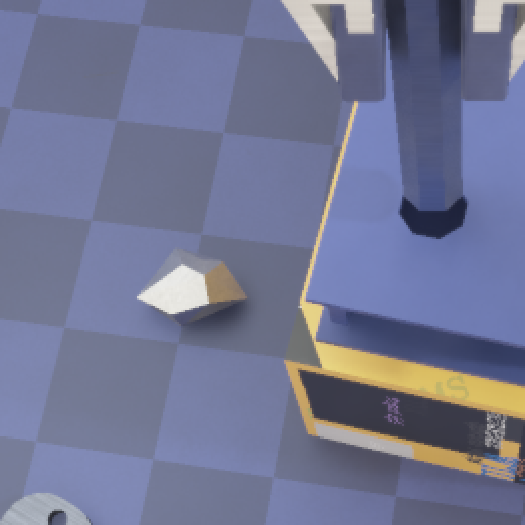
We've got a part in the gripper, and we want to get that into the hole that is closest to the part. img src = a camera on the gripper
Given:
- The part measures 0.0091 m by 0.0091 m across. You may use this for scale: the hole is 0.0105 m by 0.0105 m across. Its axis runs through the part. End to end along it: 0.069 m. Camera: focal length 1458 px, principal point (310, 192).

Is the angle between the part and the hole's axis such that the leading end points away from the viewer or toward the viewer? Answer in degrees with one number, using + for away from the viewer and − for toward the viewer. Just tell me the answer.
-1
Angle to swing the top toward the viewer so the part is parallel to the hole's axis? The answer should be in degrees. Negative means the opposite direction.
1
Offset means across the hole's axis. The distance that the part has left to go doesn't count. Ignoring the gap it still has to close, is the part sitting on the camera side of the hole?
No
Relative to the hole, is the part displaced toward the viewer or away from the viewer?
Away from the viewer
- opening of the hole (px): (433, 207)
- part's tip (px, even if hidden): (433, 186)
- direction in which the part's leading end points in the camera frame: [0.10, 0.42, 0.90]
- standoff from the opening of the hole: 6.5 mm
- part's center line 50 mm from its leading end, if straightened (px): (430, 22)
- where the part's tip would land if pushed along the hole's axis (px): (433, 203)
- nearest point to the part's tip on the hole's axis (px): (433, 190)
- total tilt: 1°
